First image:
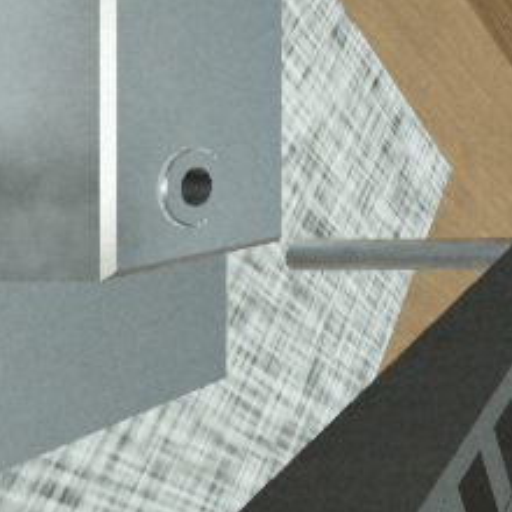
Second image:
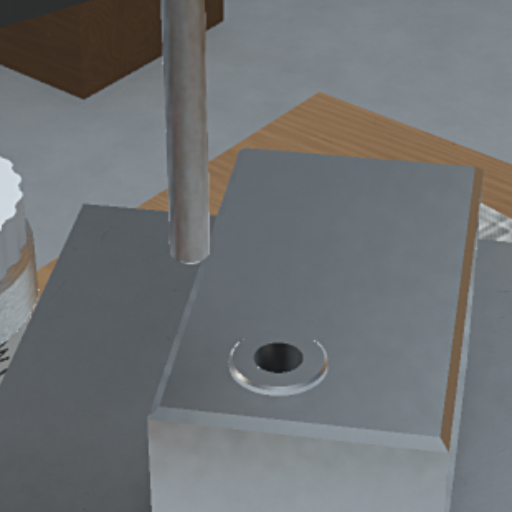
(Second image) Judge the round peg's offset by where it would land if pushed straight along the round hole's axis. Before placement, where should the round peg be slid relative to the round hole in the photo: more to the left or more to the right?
It should be slid more to the right.
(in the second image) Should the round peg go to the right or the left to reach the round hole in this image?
The right
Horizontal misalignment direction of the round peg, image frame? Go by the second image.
left
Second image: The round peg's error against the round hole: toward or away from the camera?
Toward
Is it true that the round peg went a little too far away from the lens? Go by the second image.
No
